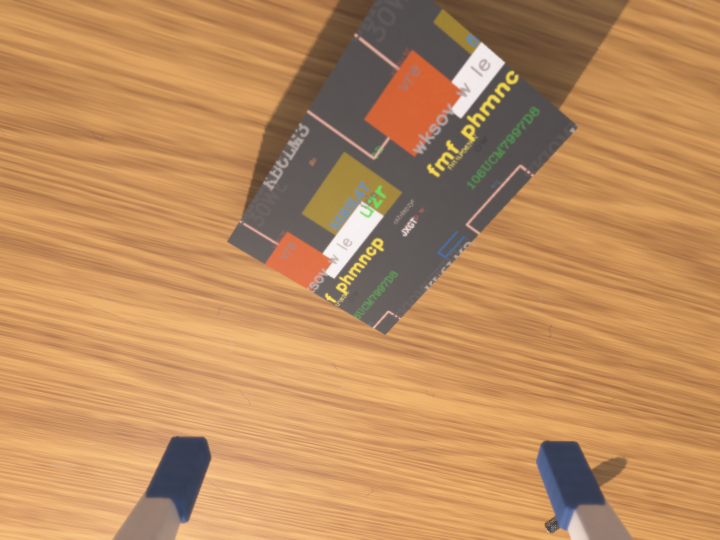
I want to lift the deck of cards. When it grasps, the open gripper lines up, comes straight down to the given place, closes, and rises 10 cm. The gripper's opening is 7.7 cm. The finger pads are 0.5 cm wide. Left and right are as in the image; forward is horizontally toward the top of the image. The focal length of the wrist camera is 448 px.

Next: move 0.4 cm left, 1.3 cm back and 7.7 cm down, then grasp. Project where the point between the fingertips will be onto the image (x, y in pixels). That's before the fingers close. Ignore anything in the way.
(362, 309)

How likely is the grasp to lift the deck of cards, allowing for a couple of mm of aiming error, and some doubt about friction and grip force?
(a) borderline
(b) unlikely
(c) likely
b

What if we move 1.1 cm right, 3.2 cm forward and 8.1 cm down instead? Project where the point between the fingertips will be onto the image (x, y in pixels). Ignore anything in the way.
(405, 197)

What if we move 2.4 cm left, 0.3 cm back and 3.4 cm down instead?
(293, 360)

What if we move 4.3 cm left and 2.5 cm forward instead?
(167, 364)

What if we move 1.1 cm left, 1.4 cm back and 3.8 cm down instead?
(338, 380)
